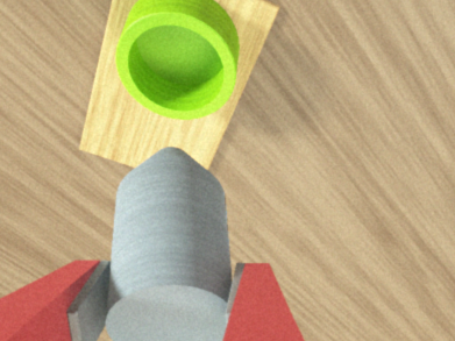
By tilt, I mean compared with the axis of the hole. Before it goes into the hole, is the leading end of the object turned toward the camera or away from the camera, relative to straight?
away
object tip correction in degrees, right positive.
8
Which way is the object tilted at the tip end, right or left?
Left
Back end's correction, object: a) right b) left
b
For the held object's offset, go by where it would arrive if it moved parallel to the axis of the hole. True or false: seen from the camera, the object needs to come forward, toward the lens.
True
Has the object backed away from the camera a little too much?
Yes
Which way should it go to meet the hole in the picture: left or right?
Left
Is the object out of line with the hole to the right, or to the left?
right
